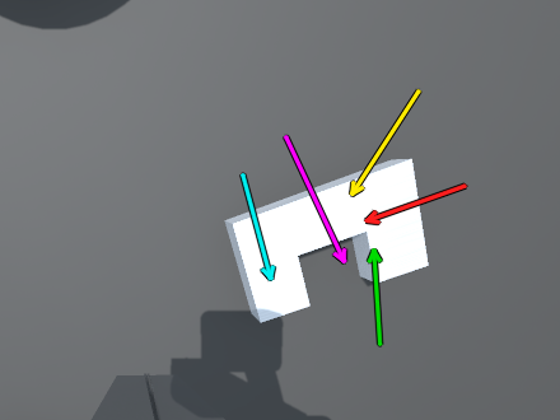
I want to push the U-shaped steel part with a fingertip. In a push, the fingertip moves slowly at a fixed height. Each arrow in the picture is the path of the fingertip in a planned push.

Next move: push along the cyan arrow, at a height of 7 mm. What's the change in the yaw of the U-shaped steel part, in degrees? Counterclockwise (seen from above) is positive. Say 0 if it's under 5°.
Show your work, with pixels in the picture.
The push goes from (242, 175) to (270, 278).
In the picture, it goes mostly down.
The center of mass is at (323, 236).
The push's line passes left of the center of mass.
Pushing down, left of the center of mass, turns it counterclockwise.
Answer: 40
